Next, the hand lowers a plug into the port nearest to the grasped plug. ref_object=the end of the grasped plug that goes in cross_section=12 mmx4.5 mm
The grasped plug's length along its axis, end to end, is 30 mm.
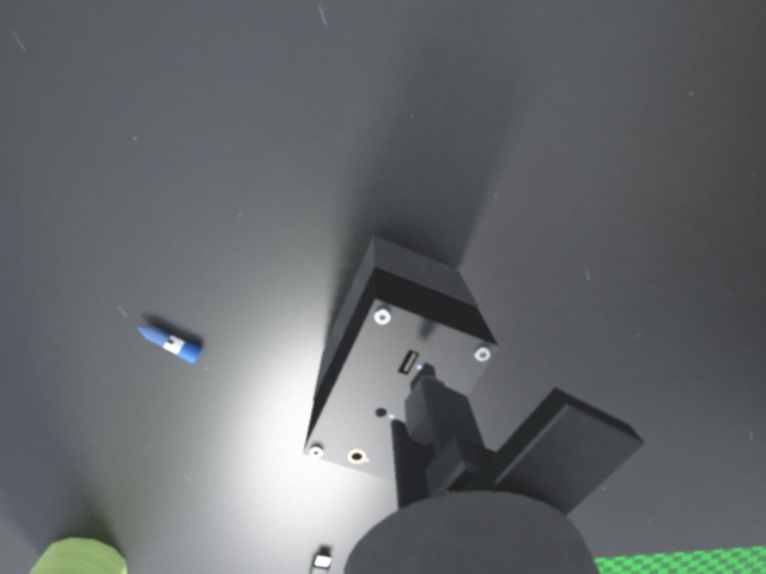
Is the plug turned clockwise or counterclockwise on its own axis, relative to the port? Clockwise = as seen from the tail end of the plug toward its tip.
clockwise

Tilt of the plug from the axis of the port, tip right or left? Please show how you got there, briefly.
Tip at (422, 374)
30 mm back along its center line: (428, 428)
If it were straight, that would be at (432, 428)
The difference has a component of 3.4 px left
At about 2.98 px/mm, that's 3.4 / 2.98 = 1.1 mm
Its tail end leans asin(1.1 / 30) = 2° that way, so its tip points right
=> right

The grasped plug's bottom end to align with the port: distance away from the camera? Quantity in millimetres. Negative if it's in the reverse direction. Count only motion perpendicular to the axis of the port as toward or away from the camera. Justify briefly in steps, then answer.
Tip at (422, 374), port at (408, 362)
Gap along the axis ≈ 11.7 mm
Pushed straight in, it lands at (418, 358)
Its miss has a component of 2.5 px toward the camera
Scale that way ≈ 1.93 px/mm
Offset = 2.5 / 1.93 = 1.3 mm
=> 1.3
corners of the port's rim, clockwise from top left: (409, 349), (419, 353), (407, 375), (396, 371)
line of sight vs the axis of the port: 35°
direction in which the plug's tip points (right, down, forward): [0.01, -0.39, 0.92]
